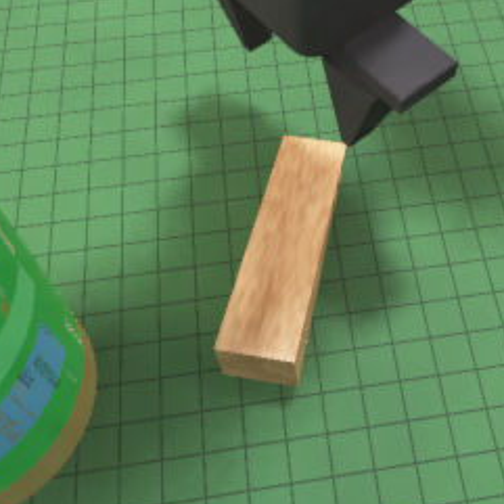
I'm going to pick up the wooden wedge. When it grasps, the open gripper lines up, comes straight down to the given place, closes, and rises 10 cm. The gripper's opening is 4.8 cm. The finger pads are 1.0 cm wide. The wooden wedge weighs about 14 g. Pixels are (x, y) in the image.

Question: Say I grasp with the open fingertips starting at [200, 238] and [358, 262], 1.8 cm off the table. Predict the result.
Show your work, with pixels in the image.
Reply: Way in: clear.
Between the pads: nothing. They close 0.3 cm short of it.
Answer: The fingers miss it, and close on air.
